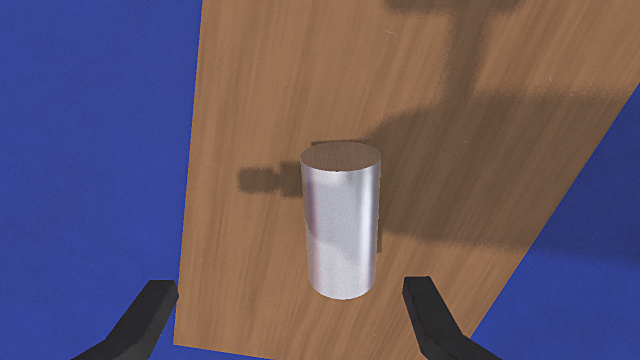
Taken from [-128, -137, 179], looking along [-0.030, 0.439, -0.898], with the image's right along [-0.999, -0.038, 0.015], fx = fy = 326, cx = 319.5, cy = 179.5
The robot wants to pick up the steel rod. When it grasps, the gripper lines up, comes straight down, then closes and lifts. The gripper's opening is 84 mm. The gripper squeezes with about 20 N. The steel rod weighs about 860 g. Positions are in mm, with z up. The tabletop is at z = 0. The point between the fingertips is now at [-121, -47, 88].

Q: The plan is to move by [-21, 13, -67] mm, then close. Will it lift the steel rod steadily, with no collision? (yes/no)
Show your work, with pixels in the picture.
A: Open fingertips: [261, 220] and [407, 219]
Their height above the table: 21 mm
Way in: clear.
The fingers overlap it by 21 mm from their tips.
Width at the pads: 41 mm
Once gripped, the pads press on it head-on.
Weight: about 860 g
Center of mass: [341, 219], 0 mm horizontally from the middle of where it's gripped
The pads can hold that.
Answer: yes

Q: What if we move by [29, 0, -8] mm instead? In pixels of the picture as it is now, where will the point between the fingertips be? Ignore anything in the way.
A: [218, 271]

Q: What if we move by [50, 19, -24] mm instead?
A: [186, 277]

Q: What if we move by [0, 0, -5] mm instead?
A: [291, 278]

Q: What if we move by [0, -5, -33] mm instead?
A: [295, 226]

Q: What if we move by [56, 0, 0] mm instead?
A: [137, 284]

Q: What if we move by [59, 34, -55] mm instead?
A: [191, 259]

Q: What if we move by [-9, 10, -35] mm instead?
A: [314, 249]
